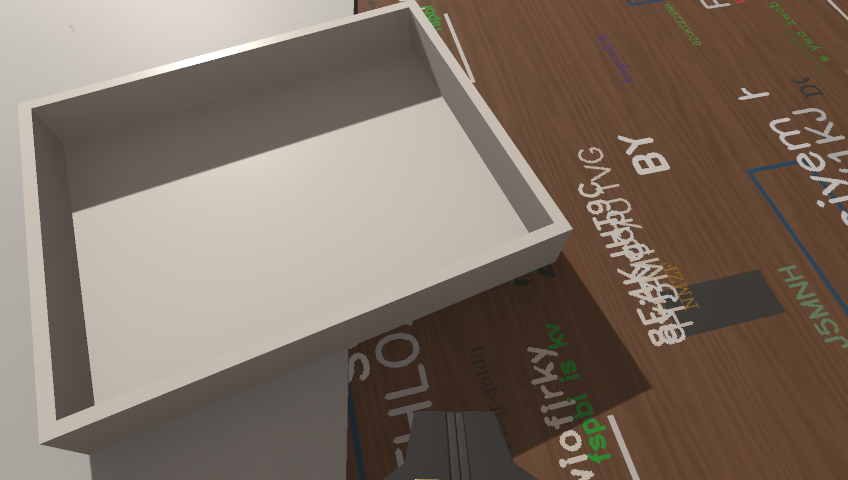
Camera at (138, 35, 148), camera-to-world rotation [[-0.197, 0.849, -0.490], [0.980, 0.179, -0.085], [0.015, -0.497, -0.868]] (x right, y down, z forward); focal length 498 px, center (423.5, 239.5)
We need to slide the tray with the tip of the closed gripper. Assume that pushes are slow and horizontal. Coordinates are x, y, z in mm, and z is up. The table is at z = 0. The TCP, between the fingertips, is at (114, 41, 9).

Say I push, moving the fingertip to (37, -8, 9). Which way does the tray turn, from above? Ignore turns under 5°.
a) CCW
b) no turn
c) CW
a

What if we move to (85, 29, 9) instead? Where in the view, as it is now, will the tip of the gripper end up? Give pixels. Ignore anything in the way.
(429, 316)
